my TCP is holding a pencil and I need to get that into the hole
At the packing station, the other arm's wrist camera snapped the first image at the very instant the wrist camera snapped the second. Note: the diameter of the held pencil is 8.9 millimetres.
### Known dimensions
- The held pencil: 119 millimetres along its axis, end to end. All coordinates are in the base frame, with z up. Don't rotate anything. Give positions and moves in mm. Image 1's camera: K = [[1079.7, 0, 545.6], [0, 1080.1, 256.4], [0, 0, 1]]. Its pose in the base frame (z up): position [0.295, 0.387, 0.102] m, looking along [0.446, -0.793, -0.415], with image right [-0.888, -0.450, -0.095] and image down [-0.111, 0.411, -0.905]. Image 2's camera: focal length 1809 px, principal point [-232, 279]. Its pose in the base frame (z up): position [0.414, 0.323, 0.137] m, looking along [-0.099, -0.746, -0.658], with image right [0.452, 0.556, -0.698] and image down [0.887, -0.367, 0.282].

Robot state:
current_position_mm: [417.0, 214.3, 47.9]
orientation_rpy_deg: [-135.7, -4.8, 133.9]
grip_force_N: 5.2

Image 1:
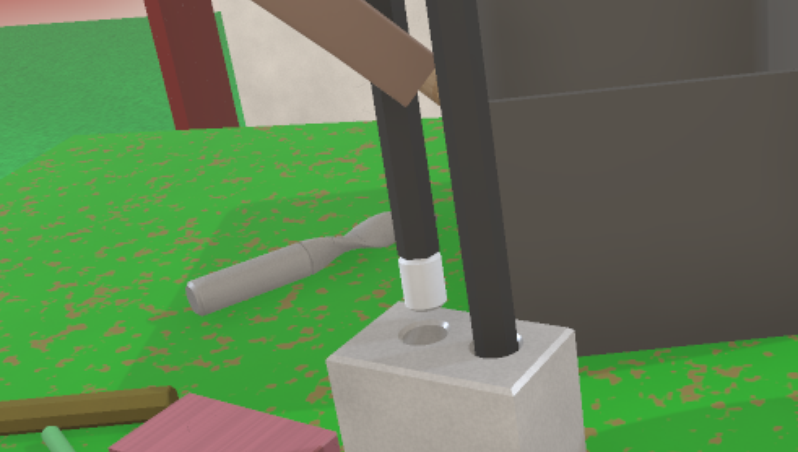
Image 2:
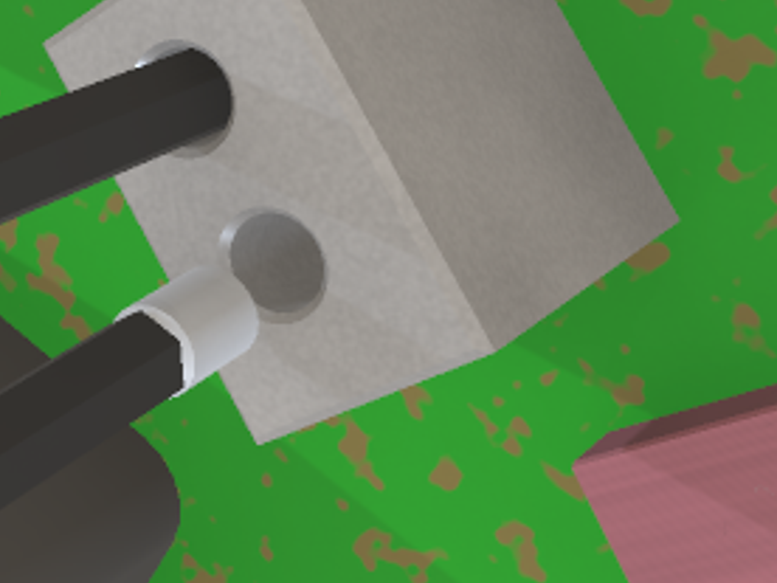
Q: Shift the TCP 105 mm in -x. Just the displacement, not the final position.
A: [-105.0, 0.0, 0.0]
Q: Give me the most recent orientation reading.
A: [-135.7, -4.8, 133.9]
